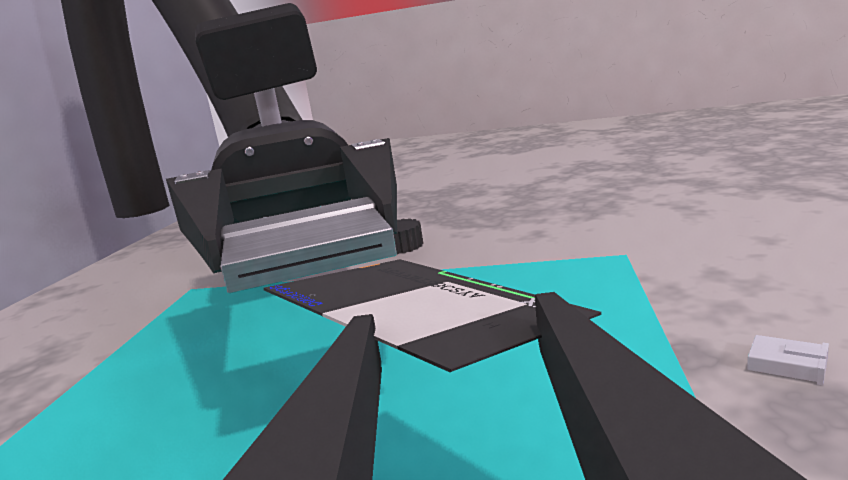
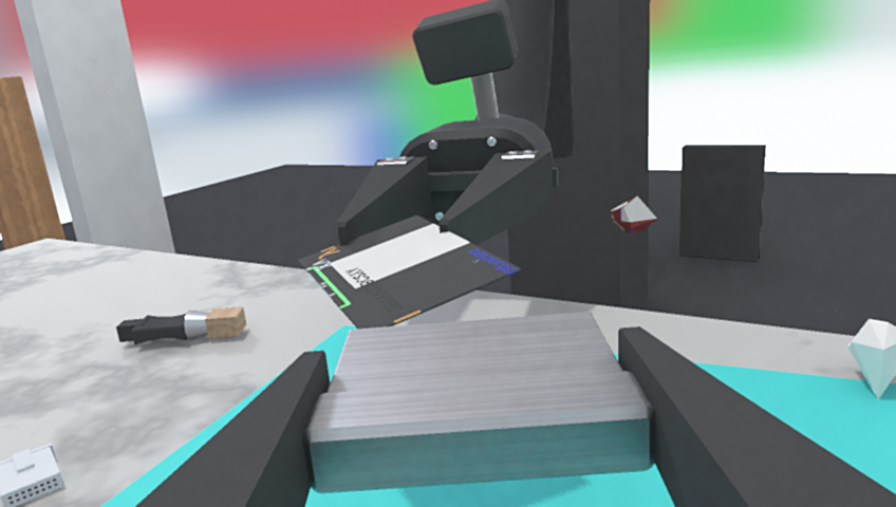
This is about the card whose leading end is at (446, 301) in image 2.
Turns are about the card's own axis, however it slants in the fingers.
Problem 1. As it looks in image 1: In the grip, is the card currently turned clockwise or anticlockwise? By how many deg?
Clockwise, 8.1°

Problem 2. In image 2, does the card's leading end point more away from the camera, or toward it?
Toward

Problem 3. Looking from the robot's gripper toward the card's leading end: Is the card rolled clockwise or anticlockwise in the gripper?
Clockwise

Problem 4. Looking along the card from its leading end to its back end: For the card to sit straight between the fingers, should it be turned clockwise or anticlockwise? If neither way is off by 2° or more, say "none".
Clockwise

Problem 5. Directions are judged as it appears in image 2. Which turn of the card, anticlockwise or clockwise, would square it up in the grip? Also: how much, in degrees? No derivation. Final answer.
Clockwise, 8.1°
